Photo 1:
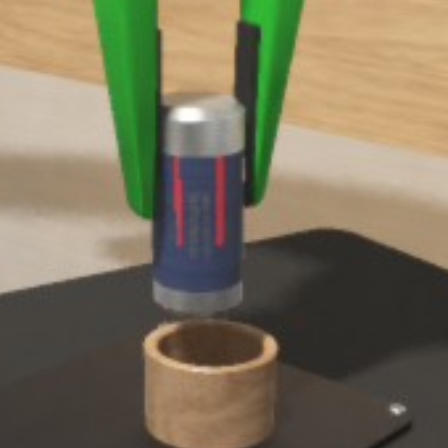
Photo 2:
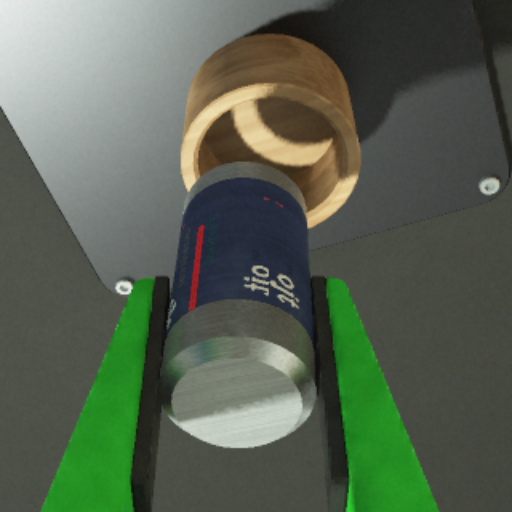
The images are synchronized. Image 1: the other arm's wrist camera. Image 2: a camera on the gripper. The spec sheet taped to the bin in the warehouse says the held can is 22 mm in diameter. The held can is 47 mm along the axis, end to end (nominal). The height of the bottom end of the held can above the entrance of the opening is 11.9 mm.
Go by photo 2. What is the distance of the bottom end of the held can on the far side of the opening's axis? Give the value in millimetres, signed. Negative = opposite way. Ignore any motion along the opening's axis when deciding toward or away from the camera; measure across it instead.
+1.4
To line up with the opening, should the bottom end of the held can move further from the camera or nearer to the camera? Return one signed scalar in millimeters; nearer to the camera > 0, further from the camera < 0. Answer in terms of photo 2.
+1.4
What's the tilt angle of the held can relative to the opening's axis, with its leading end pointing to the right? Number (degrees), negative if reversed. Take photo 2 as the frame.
+1.3
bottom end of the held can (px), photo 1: [198, 303]
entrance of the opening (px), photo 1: [211, 343]
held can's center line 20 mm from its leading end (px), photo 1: [197, 222]
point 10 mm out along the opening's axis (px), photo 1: [211, 306]
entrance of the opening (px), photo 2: [270, 165]
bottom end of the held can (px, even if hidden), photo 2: [245, 206]
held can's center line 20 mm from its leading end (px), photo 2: [242, 277]
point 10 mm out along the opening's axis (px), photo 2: [271, 194]
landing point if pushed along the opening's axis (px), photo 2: [245, 171]
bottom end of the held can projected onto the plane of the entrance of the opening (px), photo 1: [197, 349]
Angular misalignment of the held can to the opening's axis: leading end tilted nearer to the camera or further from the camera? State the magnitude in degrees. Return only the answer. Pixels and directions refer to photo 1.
1.0° further
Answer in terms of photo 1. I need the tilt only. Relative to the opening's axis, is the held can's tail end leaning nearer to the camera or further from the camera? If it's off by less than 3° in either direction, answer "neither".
neither
